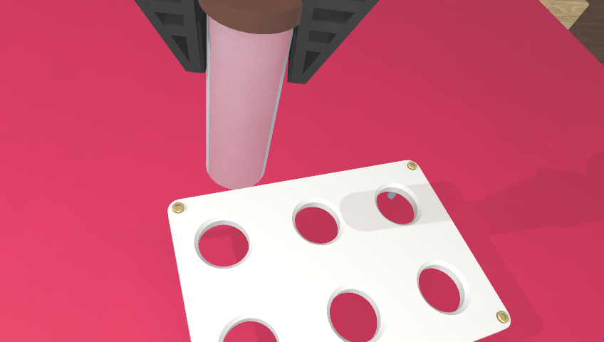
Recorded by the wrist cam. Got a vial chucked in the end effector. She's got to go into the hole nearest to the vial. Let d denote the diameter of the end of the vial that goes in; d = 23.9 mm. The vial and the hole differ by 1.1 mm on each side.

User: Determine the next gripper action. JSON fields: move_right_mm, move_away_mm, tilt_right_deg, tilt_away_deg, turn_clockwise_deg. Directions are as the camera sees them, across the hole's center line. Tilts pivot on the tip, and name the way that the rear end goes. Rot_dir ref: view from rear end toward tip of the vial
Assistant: {"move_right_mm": -0.9, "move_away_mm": -5.7, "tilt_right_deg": 1, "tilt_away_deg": 1, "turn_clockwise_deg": 0}
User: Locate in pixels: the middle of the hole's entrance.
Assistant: [224, 240]
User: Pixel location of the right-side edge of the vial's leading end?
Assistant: [261, 169]
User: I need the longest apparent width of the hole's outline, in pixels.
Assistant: 52
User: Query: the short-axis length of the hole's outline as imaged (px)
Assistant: 46
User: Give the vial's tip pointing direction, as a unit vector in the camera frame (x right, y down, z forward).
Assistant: [-0.18, 0.58, 0.79]
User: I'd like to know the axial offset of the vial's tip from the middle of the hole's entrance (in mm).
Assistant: 56.4
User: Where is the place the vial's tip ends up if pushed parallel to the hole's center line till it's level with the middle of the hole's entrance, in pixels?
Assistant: [227, 231]
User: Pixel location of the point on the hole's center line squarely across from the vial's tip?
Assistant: [232, 177]
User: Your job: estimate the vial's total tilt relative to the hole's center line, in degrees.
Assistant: 1
